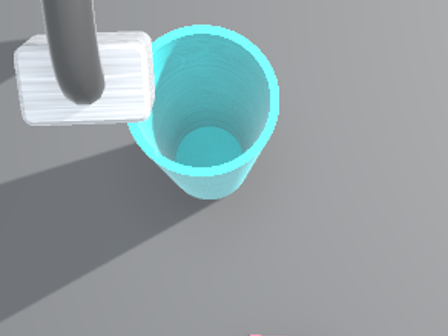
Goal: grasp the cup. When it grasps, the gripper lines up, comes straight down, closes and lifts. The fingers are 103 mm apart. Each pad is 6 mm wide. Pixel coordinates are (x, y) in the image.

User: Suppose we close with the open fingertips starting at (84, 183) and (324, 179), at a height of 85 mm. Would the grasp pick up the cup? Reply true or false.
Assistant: false
